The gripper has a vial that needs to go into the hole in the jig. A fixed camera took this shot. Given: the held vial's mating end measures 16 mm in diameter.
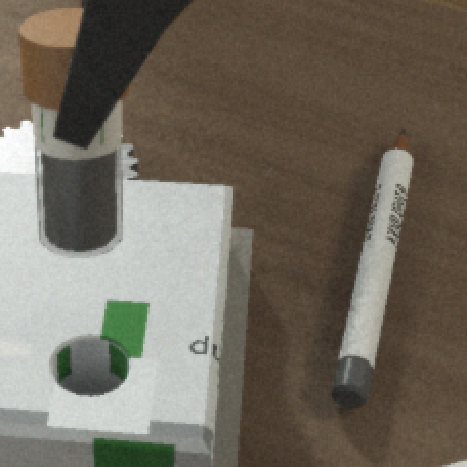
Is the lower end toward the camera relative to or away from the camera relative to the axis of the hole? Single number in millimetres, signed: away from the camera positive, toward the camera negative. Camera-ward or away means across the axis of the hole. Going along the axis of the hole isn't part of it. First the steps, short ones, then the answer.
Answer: Lower end at [81, 239], hole at [90, 365]
Gap along the axis ≈ 41.6 mm
Pushed straight in, it lands at [86, 384]
Its miss has a component of 19.1 px toward the camera
Scale that way ≈ 3.59 px/mm
Offset = 19.1 / 3.59 = 5.3 mm
=> -5.3
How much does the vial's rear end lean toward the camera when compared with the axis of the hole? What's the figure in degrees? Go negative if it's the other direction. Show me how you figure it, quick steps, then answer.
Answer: Lower end at [81, 239]
30 mm back along its center line: [76, 91]
If it were straight, that would be at [75, 113]
The difference has a component of 26.0 px away from the camera
At about 3.52 px/mm, that's 26.0 / 3.52 = 7.4 mm
Its rear end leans asin(7.4 / 30) = 14° that way, so its lower end points toward the camera
=> -14
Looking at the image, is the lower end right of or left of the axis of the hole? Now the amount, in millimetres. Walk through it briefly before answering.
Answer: Lower end at [81, 239], hole at [90, 365]
Gap along the axis ≈ 41.6 mm
Pushed straight in, it lands at [86, 384]
Its miss has a component of 4.4 px left
Scale that way ≈ 4.76 px/mm
Offset = 4.4 / 4.76 = 0.9 mm
=> 0.9 mm left
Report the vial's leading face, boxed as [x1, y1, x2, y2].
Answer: [43, 221, 119, 258]
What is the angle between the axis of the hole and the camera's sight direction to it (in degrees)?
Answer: 42
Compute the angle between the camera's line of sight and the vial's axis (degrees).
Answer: 61
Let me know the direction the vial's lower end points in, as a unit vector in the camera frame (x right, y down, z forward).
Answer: [0.04, 0.86, 0.51]
